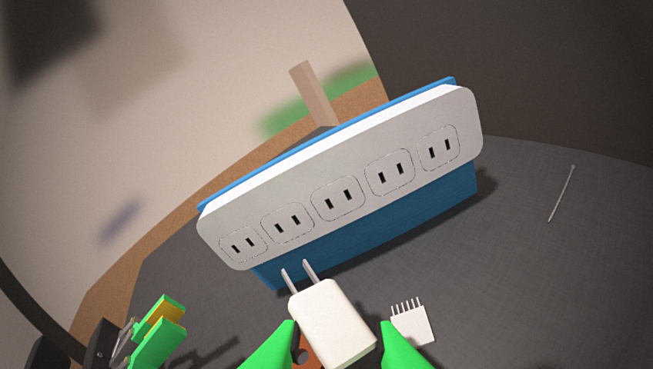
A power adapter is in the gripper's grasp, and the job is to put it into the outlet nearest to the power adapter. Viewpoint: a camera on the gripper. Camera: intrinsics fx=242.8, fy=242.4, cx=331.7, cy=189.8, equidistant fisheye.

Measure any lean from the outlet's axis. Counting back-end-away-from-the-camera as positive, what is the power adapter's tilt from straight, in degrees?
19 degrees
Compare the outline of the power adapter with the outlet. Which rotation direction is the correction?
Counterclockwise
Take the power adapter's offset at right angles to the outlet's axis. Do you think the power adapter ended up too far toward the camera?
No
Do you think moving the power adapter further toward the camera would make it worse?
No
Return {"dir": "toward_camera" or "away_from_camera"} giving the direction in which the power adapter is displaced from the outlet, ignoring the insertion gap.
{"dir": "away_from_camera"}
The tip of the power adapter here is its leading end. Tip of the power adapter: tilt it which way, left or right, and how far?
27° to the right
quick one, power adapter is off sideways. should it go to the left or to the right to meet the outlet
to the left
